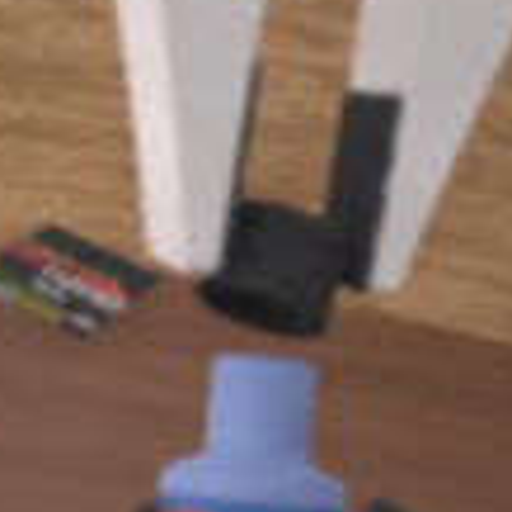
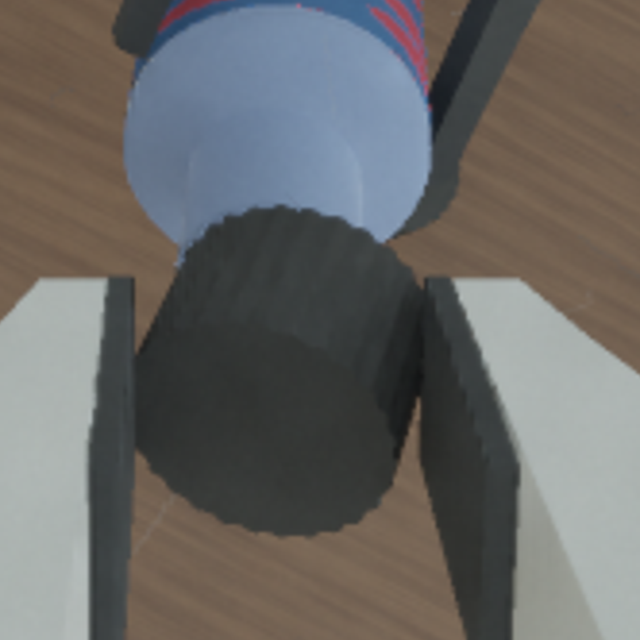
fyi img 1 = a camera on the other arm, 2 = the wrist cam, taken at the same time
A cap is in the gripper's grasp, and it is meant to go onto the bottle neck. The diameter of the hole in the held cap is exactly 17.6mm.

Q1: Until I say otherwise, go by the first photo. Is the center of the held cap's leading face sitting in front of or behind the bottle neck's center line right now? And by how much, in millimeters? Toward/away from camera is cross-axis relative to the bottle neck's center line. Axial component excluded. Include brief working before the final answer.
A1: The first photo: leading end at [259, 312], bottle neck at [264, 362]
The second photo: leading end at [304, 312], bottle neck at [268, 280]
Let g be the gap along the axis, d the offset away from the first photo's camera, and s the offset to the right in the first photo
s ≈ -1.6 mm
In the first photo it looks 7.7 mm out along the axis: 0.99 g - 0.12 d = 7.7
In the second photo it looks 2.4 mm out along the axis: 0.62 g + 0.7 d - 0.34 s = 2.4
Solving: g = 7.3 mm, d = -3.8 mm
So: in front, 3.8 mm

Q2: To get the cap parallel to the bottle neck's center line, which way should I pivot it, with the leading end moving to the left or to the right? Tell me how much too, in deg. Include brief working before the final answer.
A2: Leading end at [259, 312]
10 mm back along its center line: [277, 255]
If it were straight, that would be at [265, 250]
The difference has a component of 12.6 px to the right
At about 6.32 px/mm, that's 12.6 / 6.32 = 2.0 mm
Its back end leans asin(2.0 / 10) = 12° that way, so its leading end points to the left
So: right, 12 deg

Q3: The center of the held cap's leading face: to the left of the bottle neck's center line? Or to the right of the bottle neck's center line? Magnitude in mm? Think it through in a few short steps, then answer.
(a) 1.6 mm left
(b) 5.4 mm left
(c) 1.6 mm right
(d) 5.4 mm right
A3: Leading end at [259, 312], bottle neck at [264, 362]
Gap along the axis ≈ 7.3 mm
Pushed straight on, it lands at [255, 358]
Its miss has a component of 10.1 px to the left
Scale that way ≈ 6.34 px/mm
Offset = 10.1 / 6.34 = 1.6 mm
So: a

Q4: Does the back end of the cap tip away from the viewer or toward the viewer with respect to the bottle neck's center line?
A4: away
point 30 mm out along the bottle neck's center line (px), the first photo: [281, 181]
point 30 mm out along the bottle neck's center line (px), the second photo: [253, 542]
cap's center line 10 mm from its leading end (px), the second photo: [271, 394]
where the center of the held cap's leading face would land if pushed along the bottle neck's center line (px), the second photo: [306, 257]
